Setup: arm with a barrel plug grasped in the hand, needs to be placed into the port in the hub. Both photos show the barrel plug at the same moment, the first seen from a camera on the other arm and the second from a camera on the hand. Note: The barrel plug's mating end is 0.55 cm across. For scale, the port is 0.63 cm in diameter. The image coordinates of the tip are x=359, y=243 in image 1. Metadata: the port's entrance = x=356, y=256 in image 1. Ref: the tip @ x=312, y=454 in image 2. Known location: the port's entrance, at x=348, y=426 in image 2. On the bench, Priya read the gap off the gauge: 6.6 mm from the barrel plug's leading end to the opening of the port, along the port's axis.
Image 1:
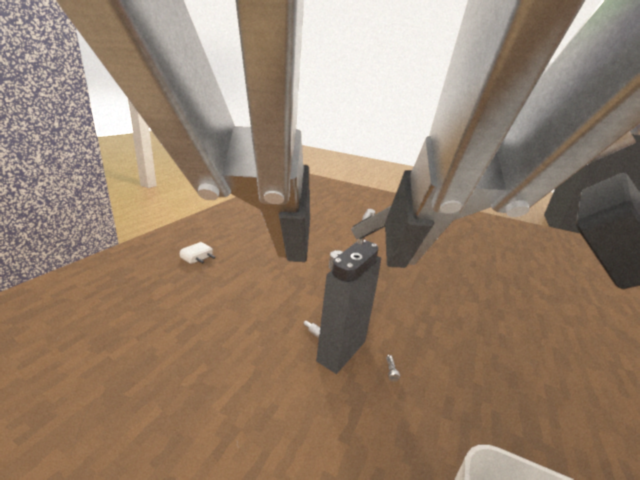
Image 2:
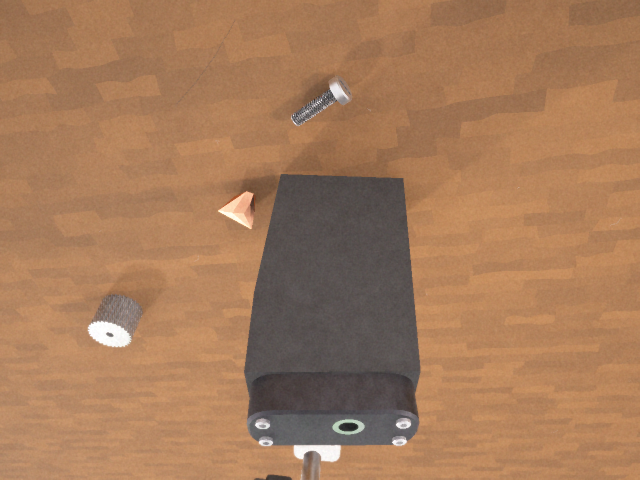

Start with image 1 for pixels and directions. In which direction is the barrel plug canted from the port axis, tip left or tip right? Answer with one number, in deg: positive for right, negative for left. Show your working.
Tip at x=359, y=243
30 mm back along its center line: x=370, y=214
If it were straight, that would be at x=363, y=213
The difference has a component of 6.7 px right
At about 1.19 px/mm, that's 6.7 / 1.19 = 5.6 mm
Its rear end leans asin(5.6 / 30) = 11° that way, so its tip points left
Answer: -11

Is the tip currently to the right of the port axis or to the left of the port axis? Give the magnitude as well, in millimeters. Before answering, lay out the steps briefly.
Tip at x=359, y=243, port at x=356, y=256
Gap along the axis ≈ 6.6 mm
Pushed straight in, it lands at x=358, y=249
Its miss has a component of 1.5 px right
Scale that way ≈ 1.13 px/mm
Offset = 1.5 / 1.13 = 1.3 mm
Answer: right, 1.3 mm

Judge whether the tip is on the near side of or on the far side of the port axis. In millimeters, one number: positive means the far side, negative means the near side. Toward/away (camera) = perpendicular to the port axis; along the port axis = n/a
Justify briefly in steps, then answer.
Image 1: tip at x=359, y=243, port at x=356, y=256
Image 2: tip at x=312, y=454, port at x=348, y=426
Let g be the gap along the axis, d the offset away from image 1's camera, and s the offset to the right in image 1
s ≈ 1.3 mm
In image 1 it looks 11.9 mm out along the axis: 0.85 g + 0.53 d = 11.9
In image 2 it looks -11.3 mm across the axis (right is positive): -0.92 d - 0.4 s = -11.3
Solving: g = 6.7 mm, d = 11.7 mm
Answer: 11.7

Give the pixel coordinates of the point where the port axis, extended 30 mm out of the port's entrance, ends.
x=360, y=226

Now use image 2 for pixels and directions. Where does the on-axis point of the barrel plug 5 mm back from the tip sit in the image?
x=311, y=469

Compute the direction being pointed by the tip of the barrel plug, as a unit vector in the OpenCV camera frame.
[0.09, -0.55, 0.83]

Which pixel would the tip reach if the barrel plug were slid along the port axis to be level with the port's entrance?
x=312, y=433

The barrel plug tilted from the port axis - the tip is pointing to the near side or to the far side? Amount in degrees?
far side, 10°
